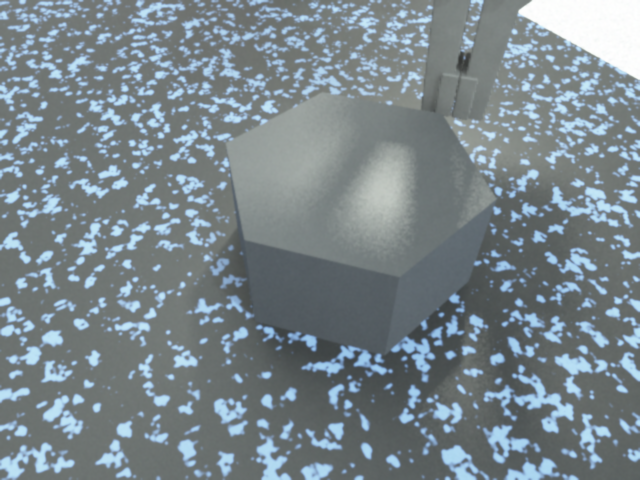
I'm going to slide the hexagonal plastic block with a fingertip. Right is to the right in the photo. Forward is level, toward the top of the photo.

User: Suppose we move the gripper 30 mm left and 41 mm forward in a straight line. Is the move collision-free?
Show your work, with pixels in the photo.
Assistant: Path of the gripper's tip: (453, 104) to (368, 47)
Height above the table: 29 mm to 29 mm
Nothing is in the way.
Answer: Yes
